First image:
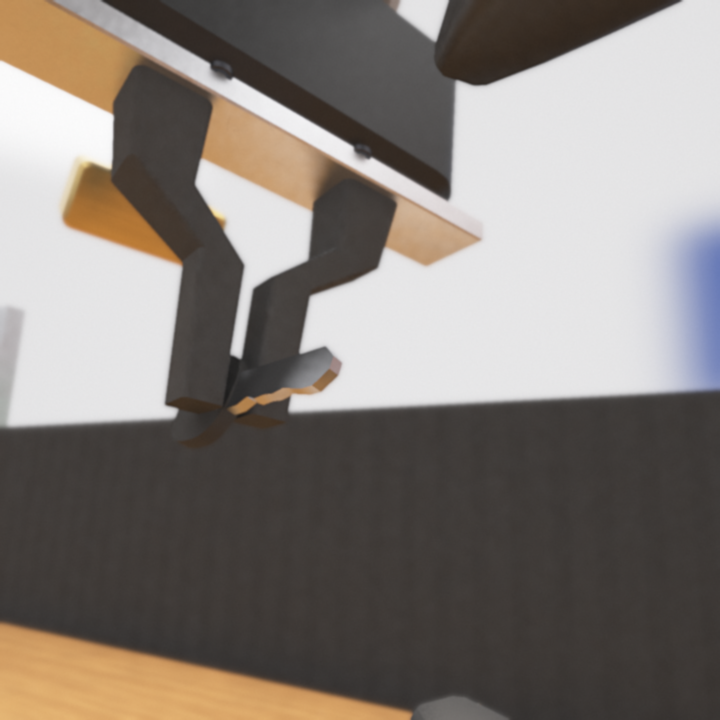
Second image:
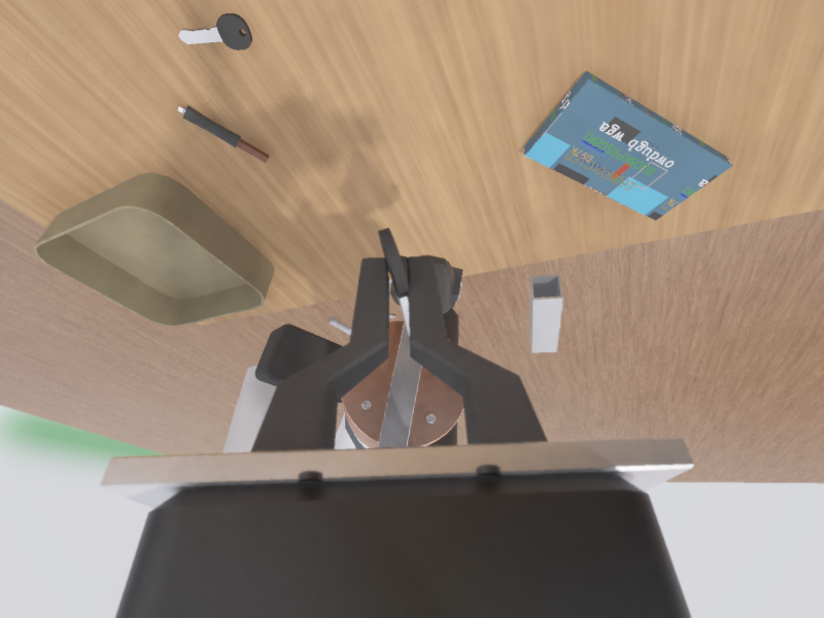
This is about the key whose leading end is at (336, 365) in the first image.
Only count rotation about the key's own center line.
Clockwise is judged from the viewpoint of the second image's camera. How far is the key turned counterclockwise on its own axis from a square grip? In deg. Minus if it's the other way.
15
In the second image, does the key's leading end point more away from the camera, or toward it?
away
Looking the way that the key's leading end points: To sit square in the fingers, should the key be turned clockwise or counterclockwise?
clockwise
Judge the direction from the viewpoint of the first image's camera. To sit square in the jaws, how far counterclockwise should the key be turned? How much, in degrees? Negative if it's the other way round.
15
